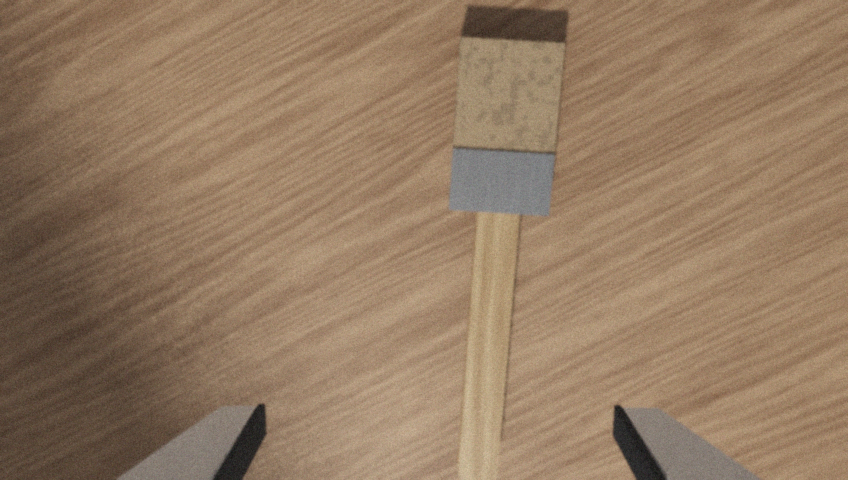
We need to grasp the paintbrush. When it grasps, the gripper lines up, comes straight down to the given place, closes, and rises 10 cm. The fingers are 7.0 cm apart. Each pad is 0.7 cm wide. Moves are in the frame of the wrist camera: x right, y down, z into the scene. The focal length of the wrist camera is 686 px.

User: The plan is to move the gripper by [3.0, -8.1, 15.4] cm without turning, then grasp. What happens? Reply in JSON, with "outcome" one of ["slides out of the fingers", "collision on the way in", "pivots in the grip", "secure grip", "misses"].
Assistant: {"outcome": "secure grip"}

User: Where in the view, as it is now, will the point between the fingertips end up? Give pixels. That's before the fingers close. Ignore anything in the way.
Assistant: [501, 135]
